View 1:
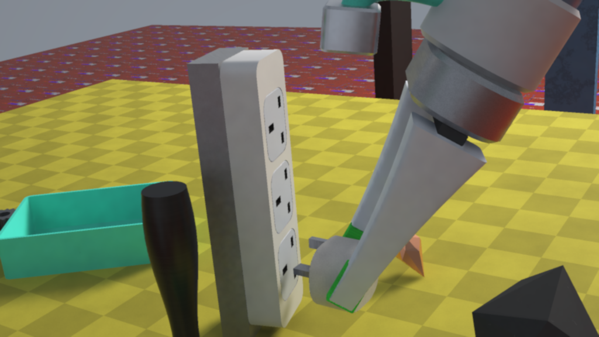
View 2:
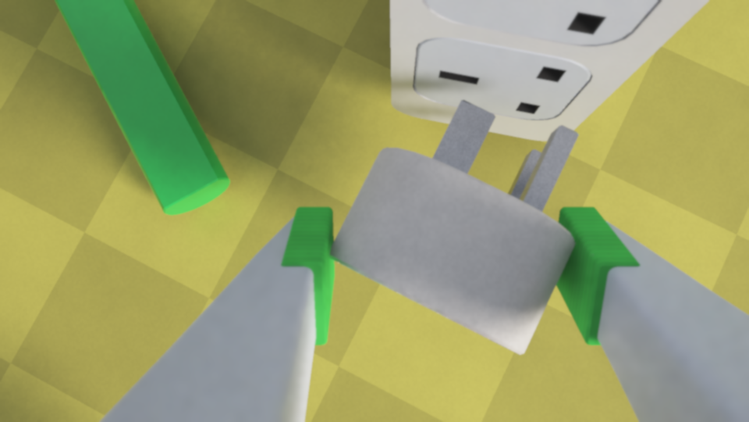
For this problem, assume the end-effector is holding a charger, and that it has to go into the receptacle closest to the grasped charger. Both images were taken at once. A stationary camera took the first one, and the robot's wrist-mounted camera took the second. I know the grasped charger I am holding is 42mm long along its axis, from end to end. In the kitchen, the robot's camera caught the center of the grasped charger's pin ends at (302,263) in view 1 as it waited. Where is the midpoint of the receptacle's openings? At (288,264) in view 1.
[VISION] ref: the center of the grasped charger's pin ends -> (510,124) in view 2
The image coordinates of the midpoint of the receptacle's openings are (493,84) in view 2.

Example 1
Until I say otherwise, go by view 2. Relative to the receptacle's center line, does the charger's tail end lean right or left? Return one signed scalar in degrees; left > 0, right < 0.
+14.9
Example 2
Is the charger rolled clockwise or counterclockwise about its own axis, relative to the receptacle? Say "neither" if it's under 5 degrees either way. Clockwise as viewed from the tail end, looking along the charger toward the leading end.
neither
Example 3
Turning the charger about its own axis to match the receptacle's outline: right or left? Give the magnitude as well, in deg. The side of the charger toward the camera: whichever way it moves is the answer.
1.7 degrees left
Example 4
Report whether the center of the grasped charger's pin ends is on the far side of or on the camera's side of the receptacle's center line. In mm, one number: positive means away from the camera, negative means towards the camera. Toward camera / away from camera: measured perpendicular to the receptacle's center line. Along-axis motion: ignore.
+2.2
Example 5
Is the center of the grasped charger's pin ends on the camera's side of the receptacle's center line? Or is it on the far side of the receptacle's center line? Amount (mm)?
2.2 mm to the far side
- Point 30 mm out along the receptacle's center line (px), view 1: (335,267)
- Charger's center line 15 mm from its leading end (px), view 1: (323,268)
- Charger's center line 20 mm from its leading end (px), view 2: (468,208)
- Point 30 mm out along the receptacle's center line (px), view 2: (467,222)
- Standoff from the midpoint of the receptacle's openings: 7.4 mm
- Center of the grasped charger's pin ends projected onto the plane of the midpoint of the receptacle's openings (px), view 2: (516,91)
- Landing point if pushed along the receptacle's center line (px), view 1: (291,262)
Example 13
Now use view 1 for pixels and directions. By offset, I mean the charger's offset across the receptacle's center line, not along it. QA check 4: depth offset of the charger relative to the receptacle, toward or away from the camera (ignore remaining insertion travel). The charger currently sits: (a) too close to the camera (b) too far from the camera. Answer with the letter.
b
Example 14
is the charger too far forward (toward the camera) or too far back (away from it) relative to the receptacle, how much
too far back, 5.3 mm
